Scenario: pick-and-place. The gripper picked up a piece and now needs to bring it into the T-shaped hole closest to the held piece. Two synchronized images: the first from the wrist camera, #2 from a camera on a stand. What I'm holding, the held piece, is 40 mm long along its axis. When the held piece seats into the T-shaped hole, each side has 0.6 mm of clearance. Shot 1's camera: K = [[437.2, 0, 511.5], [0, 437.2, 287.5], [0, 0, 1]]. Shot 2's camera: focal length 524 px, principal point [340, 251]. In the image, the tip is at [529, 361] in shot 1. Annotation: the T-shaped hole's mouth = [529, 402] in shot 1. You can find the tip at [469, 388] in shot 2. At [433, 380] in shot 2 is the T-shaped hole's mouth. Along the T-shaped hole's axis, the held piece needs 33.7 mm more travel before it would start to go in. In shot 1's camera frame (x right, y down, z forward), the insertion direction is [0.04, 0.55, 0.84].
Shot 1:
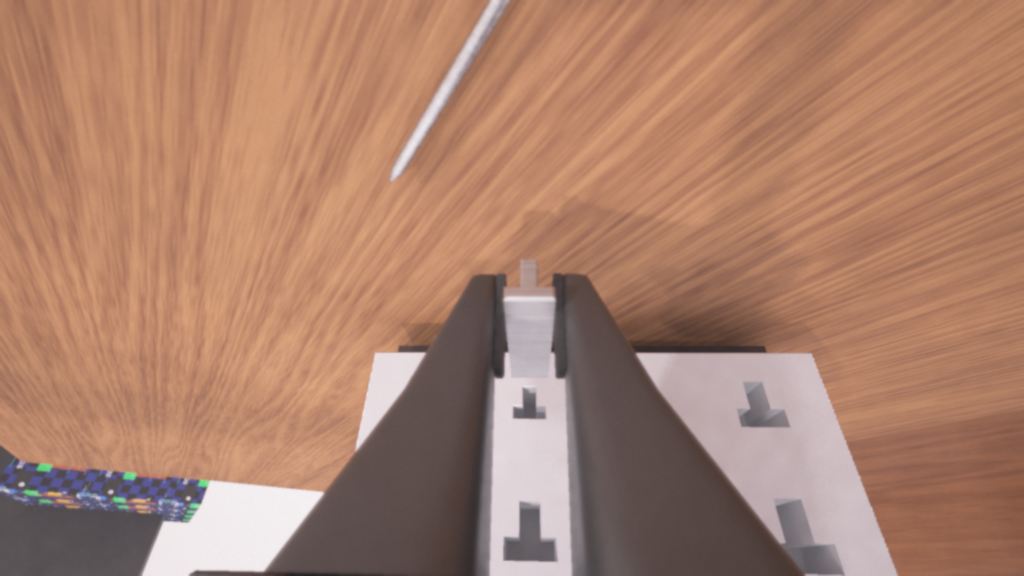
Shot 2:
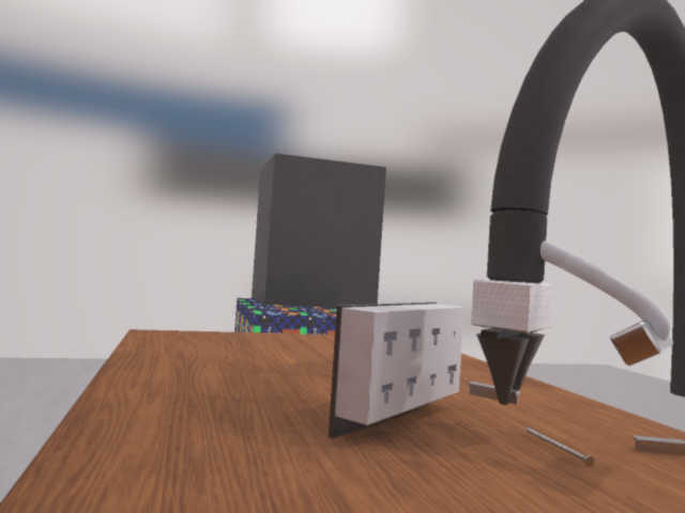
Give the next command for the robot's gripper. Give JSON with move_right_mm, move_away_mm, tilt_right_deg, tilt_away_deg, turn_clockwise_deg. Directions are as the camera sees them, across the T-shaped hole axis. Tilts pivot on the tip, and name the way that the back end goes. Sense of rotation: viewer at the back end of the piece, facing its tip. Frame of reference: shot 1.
{"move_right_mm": -0.1, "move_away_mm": 0.1, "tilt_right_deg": 0, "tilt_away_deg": 0, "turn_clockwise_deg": 0}
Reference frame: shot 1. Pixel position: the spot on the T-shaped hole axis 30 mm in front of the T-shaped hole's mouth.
[529, 366]
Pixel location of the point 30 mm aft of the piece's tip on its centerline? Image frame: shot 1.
[529, 303]
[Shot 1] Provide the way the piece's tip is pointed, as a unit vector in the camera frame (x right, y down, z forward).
[0.04, 0.55, 0.84]
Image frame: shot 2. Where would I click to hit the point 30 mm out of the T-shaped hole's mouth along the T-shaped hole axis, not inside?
[465, 387]
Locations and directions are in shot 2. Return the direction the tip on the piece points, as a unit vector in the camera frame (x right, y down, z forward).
[-0.80, -0.04, 0.60]
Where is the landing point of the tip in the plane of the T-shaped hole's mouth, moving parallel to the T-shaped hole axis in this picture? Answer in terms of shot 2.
[433, 380]
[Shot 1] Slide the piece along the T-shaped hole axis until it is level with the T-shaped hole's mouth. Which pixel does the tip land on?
[529, 402]
